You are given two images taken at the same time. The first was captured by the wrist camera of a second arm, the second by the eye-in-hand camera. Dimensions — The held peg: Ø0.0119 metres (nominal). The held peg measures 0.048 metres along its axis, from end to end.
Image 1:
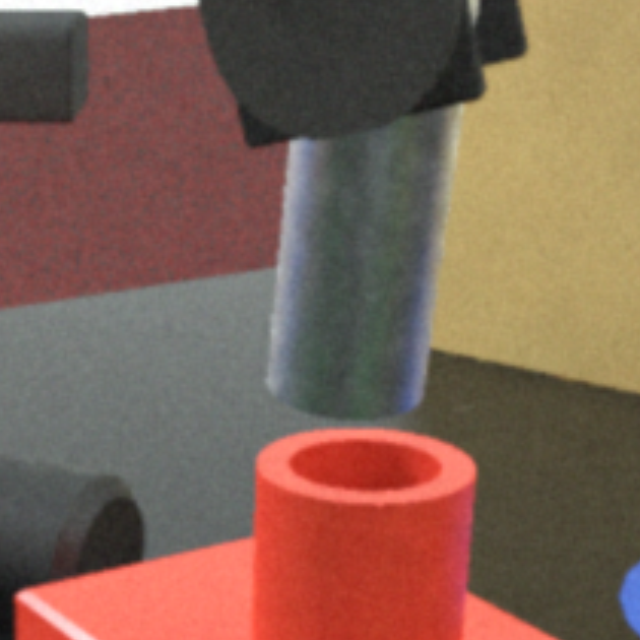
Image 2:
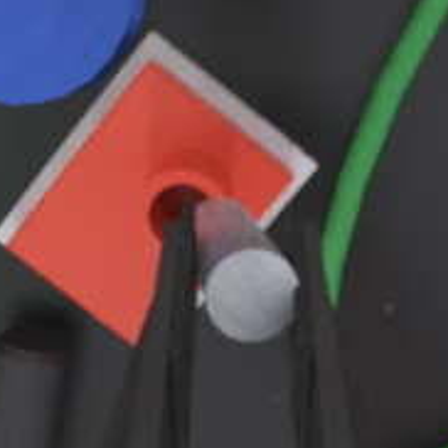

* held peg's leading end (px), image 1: (344, 385)
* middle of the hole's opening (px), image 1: (364, 464)
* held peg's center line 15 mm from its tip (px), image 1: (365, 204)
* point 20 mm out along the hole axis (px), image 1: (377, 227)
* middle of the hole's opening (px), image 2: (182, 216)
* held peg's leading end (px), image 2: (220, 231)
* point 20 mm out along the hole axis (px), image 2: (173, 247)
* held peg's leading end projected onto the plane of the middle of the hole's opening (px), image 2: (222, 218)
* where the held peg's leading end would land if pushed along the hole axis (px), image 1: (339, 494)

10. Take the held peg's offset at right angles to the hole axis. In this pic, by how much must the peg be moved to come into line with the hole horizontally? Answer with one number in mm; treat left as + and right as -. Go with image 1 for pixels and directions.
-2 mm

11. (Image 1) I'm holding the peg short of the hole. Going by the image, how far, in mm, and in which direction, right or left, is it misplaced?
2 mm, left

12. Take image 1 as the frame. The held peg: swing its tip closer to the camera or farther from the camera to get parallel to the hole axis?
closer

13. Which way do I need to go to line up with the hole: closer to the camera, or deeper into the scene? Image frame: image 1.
Deeper into the scene.

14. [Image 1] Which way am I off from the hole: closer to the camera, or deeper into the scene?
Closer to the camera.

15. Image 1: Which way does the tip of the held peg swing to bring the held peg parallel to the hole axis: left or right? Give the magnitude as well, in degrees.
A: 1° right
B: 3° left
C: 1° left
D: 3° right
D

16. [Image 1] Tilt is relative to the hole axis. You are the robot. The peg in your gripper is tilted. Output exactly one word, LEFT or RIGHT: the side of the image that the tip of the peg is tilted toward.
LEFT

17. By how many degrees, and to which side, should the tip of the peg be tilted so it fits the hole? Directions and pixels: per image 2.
7° to the right
